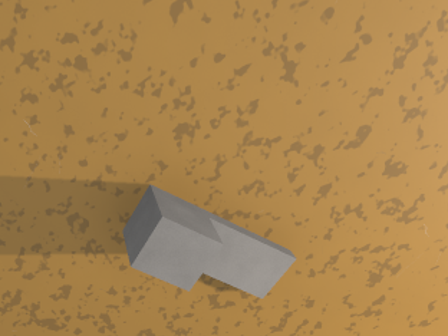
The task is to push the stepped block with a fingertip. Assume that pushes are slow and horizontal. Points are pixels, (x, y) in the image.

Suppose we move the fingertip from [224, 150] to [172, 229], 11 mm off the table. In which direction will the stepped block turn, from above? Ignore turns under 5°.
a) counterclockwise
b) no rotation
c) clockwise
a
